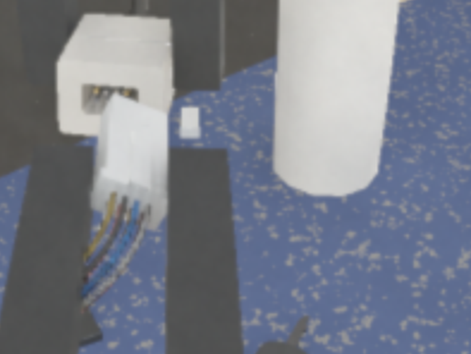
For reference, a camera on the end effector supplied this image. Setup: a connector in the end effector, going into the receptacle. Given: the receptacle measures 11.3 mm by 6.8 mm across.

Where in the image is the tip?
(133, 116)

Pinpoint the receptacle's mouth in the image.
(109, 101)

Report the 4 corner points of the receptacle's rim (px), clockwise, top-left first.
(81, 83), (138, 87), (138, 118), (81, 113)

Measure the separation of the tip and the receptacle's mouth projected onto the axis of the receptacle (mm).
8.4

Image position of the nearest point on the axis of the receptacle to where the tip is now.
(101, 122)

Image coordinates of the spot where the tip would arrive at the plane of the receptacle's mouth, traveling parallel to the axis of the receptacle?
(141, 95)

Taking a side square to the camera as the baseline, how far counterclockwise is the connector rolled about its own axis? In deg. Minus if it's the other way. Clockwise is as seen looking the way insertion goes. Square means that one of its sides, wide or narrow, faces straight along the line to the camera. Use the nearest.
-21.1

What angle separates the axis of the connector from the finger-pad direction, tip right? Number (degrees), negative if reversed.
0.0

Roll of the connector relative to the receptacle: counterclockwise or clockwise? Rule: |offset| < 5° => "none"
clockwise

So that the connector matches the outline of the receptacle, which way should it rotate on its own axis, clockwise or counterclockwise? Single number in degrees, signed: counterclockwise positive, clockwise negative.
24.0

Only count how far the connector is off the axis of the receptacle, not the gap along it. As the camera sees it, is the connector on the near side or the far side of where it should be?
the near side

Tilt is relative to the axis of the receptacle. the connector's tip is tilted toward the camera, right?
yes

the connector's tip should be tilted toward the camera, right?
no

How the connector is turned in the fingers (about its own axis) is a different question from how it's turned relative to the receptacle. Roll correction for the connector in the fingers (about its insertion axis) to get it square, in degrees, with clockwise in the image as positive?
-23.9°

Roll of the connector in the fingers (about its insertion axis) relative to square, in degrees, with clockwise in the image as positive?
23.9°

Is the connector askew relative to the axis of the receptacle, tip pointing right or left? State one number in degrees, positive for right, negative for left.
-8.3

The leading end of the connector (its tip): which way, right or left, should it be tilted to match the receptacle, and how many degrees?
Right, 8.3°
